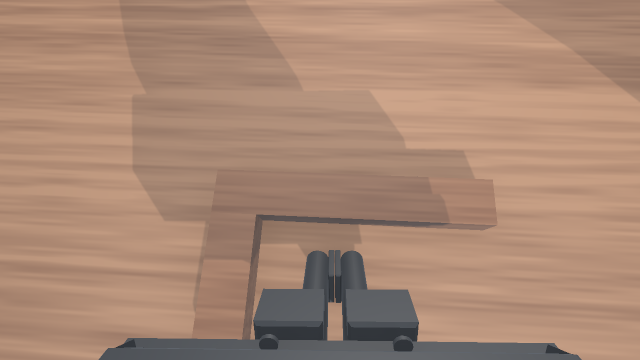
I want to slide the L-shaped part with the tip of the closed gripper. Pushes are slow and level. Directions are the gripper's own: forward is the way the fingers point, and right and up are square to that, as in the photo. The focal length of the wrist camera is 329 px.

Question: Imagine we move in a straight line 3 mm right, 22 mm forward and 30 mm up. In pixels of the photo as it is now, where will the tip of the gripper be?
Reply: (340, 175)

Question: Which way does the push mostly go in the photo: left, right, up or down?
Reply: up

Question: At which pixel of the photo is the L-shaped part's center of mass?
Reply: (313, 224)

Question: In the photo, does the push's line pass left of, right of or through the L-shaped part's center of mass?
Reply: Right of it

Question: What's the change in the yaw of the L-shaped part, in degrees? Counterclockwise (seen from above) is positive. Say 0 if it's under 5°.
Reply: 9

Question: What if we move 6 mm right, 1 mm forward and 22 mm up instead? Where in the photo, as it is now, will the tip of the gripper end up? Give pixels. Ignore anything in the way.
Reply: (349, 211)

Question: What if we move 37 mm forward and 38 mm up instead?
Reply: (333, 149)
